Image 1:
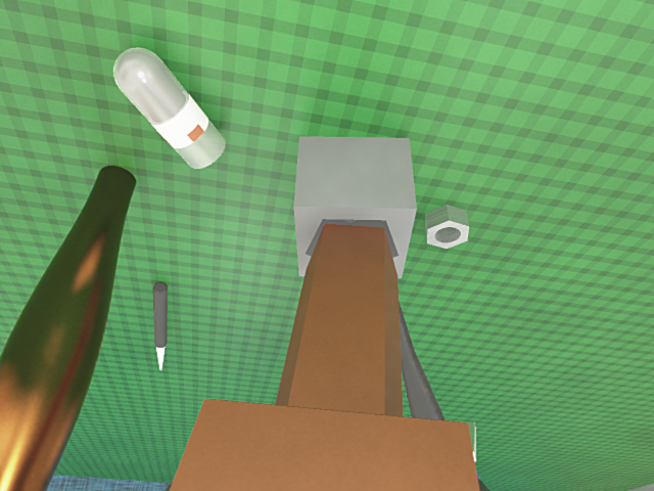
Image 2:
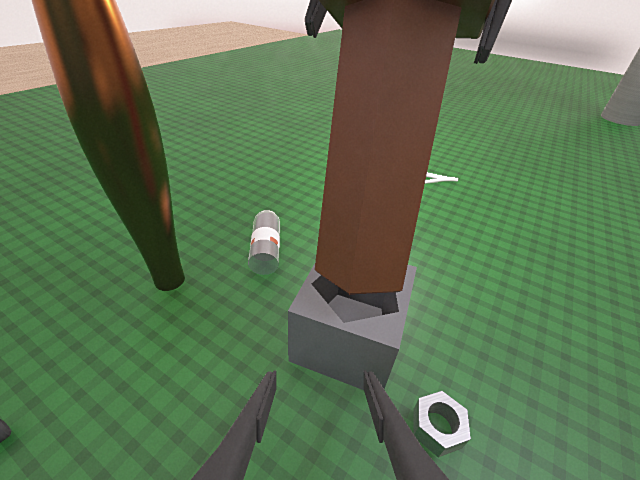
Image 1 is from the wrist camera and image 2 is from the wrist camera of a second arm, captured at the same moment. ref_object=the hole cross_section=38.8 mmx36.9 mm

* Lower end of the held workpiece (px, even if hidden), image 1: (352, 258)
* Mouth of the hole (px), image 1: (352, 245)
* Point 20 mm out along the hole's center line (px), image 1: (352, 287)
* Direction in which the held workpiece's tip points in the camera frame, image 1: [0.10, -0.53, 0.84]
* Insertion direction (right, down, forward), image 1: [0.02, -0.80, 0.59]
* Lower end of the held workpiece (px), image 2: (359, 277)
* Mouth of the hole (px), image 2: (357, 287)
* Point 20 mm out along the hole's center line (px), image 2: (364, 253)
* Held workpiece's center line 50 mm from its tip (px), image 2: (379, 157)
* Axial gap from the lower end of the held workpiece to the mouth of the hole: 0.62 cm
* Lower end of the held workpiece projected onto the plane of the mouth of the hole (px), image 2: (357, 287)
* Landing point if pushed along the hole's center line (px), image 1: (352, 245)
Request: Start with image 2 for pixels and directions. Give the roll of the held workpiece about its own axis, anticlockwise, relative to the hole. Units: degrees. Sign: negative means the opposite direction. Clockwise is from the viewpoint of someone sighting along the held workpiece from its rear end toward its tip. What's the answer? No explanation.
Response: 0
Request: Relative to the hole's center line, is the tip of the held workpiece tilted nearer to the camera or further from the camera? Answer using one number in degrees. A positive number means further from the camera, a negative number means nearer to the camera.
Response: -22
